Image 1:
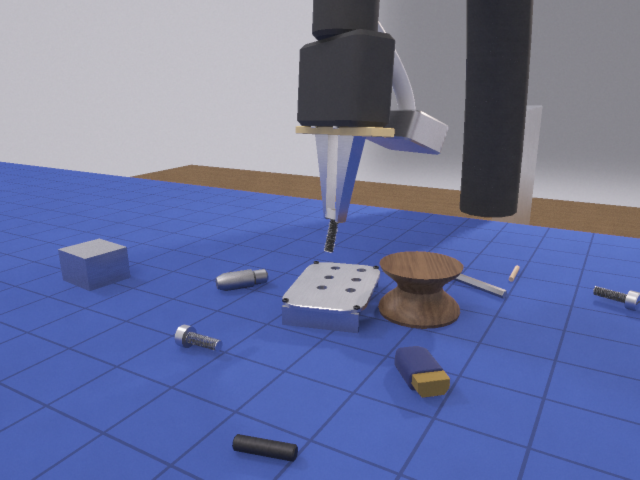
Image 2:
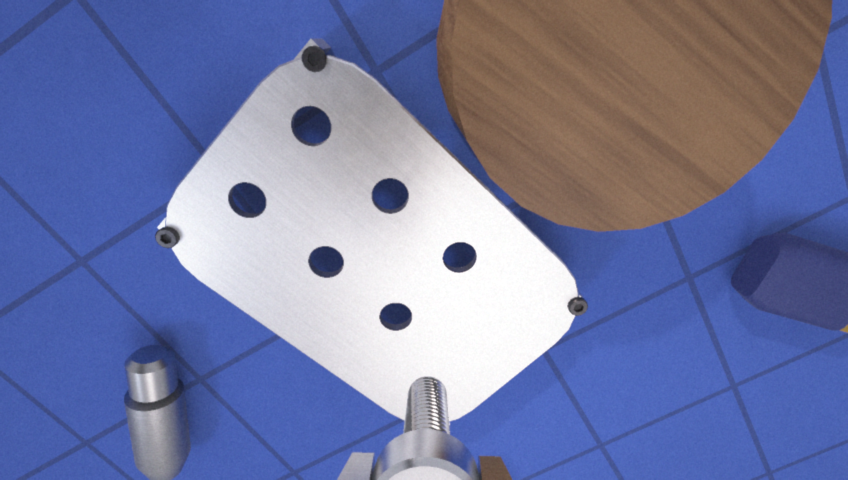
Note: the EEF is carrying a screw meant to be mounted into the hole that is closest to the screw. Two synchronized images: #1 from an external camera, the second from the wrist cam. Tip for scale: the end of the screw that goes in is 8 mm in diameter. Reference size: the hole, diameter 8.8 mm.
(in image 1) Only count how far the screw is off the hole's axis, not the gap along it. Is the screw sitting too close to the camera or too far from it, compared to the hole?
Too close
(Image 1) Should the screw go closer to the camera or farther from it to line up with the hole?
Farther
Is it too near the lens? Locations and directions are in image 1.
Yes
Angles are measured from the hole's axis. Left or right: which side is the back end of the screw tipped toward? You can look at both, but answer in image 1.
Right
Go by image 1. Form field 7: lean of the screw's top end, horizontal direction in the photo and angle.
Right, 11°
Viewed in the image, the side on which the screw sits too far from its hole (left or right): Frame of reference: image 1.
Right
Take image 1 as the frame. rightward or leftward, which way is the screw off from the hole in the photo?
rightward
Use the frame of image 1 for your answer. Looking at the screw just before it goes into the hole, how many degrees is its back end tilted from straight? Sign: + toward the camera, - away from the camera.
-10°
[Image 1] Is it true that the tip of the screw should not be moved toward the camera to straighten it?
Yes
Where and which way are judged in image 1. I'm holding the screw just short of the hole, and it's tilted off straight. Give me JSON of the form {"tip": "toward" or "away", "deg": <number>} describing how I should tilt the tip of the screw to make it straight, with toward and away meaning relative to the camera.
{"tip": "away", "deg": 10}
